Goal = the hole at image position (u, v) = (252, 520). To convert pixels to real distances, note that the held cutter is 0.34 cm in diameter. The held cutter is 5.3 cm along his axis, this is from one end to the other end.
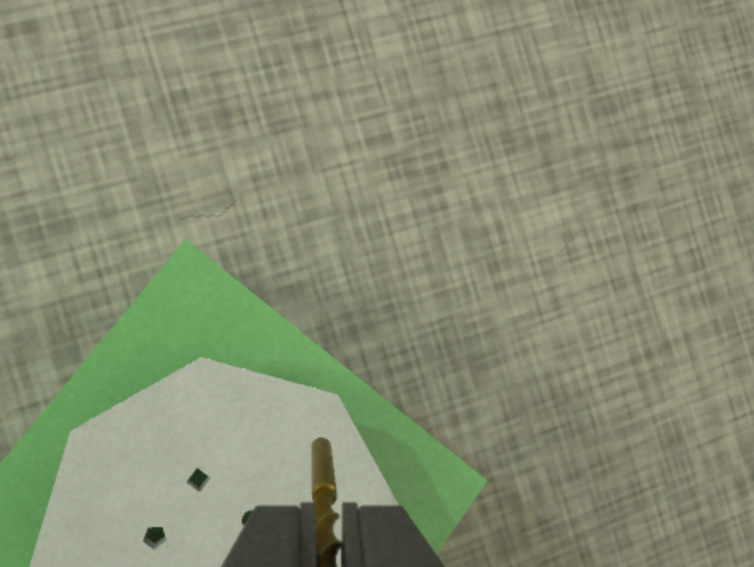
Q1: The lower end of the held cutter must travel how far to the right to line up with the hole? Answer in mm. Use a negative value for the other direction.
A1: -9.9
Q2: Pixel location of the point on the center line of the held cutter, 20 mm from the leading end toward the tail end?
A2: [323, 486]
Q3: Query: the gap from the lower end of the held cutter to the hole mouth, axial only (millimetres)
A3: 11.7 mm
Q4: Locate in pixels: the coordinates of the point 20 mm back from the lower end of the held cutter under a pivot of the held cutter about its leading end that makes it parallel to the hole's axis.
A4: [352, 467]
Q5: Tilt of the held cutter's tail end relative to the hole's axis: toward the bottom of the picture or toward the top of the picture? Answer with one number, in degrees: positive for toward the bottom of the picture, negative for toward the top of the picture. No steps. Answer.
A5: 7
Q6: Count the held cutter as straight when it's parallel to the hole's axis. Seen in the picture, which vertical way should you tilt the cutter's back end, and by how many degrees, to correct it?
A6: Up, 7°
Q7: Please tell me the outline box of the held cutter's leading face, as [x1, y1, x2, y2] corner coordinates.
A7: [310, 436, 331, 456]
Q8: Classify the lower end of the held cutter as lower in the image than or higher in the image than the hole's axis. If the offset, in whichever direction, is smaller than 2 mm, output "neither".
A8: higher
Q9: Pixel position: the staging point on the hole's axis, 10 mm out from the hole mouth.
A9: [259, 535]
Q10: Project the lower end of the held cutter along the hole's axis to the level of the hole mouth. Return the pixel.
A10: [307, 437]
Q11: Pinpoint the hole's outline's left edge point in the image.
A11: [241, 520]
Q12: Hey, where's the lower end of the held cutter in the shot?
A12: [321, 446]
